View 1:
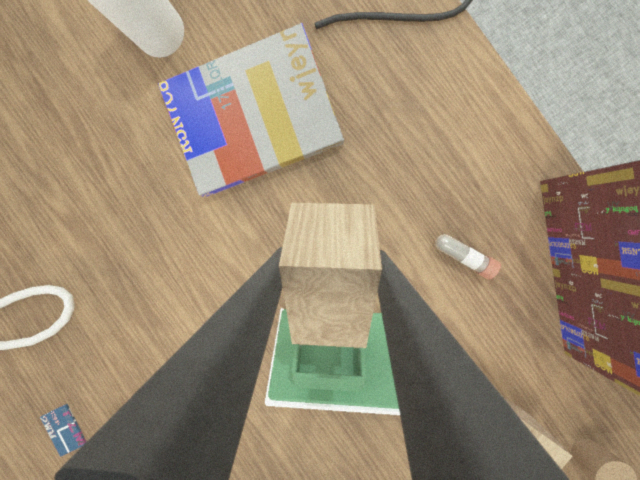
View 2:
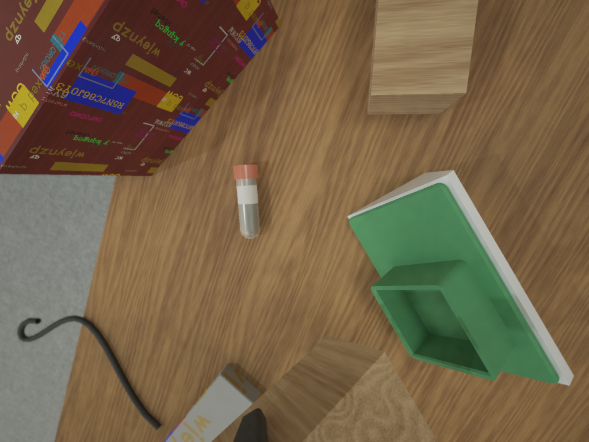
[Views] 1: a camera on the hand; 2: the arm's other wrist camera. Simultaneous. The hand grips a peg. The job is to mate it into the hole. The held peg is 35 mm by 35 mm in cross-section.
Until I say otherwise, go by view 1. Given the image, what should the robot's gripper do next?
It's lined up and straight, so slide it straight in.
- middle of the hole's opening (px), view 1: (329, 342)
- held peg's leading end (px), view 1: (329, 313)
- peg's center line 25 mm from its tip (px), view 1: (330, 283)
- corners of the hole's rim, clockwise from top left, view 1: (302, 314), (358, 317), (360, 375), (296, 371)
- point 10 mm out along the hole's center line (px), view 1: (329, 334)
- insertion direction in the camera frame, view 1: [0.03, 0.71, 0.70]
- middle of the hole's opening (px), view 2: (424, 327)
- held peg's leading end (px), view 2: (375, 383)
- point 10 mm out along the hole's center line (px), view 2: (410, 342)
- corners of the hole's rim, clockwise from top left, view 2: (375, 291), (439, 291), (488, 374), (412, 354)
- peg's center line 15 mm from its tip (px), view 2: (348, 414)
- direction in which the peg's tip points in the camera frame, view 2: [0.77, -0.46, 0.45]
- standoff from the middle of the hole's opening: 3.25 cm
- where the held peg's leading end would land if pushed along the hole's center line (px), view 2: (424, 327)
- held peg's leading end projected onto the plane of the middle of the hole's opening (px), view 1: (329, 342)

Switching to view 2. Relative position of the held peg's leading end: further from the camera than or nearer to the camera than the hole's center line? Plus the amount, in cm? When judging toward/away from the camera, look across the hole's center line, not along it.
0.00 cm

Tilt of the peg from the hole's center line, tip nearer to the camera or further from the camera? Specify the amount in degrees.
0 deg
